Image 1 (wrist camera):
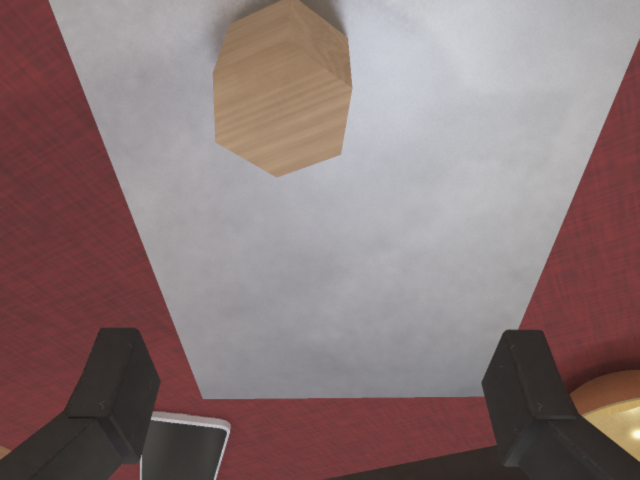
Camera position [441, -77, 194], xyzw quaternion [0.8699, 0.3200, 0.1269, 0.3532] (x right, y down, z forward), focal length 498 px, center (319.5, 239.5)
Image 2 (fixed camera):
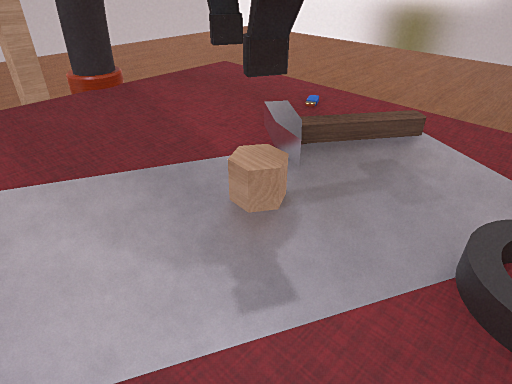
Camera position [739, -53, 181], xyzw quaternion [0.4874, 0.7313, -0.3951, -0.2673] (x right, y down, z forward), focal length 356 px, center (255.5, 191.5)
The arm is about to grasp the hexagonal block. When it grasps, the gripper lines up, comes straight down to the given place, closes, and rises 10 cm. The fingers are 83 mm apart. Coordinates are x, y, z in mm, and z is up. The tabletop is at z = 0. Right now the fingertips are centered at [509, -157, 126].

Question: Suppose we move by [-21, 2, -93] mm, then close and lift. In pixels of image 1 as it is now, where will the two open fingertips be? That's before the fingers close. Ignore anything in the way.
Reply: [165, 107] and [397, 108]

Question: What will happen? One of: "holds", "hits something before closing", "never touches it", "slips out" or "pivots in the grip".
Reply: holds

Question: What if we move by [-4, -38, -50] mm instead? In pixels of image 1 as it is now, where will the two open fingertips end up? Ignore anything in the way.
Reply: [127, 276] and [362, 277]

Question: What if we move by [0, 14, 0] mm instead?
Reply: [180, 329] and [542, 331]
